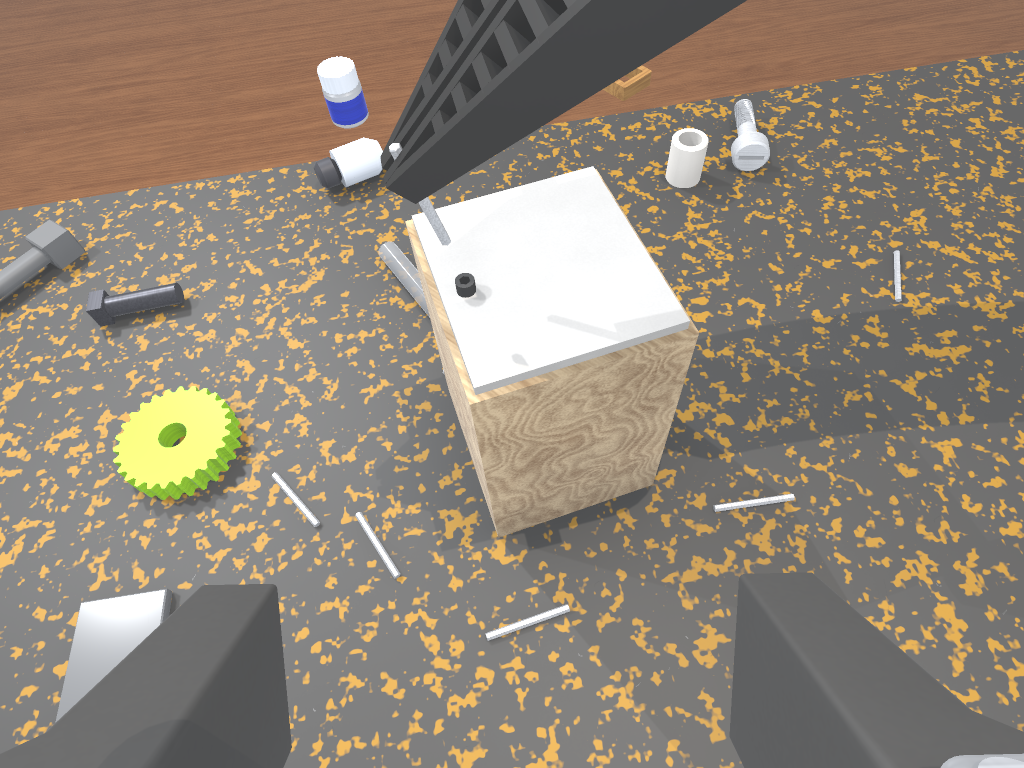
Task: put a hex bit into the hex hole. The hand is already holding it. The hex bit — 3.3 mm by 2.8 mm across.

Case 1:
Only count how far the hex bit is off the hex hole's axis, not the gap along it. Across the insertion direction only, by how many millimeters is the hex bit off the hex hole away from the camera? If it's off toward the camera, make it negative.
-4 mm
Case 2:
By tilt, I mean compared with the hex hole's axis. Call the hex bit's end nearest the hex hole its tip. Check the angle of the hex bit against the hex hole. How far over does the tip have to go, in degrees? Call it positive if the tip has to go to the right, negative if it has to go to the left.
-13°
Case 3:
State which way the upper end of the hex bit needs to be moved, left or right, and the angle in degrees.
Right, 13 degrees
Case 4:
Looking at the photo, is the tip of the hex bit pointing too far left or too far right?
It's pointing too far right.
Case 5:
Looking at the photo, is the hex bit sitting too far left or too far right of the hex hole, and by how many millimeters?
Too far left, 3 mm
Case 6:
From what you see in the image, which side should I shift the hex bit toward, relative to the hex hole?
The right
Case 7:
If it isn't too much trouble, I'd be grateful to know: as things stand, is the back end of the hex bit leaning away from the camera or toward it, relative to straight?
Toward
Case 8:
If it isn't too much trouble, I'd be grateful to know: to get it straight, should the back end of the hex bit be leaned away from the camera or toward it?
Away
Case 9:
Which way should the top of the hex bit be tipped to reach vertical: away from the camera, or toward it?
away
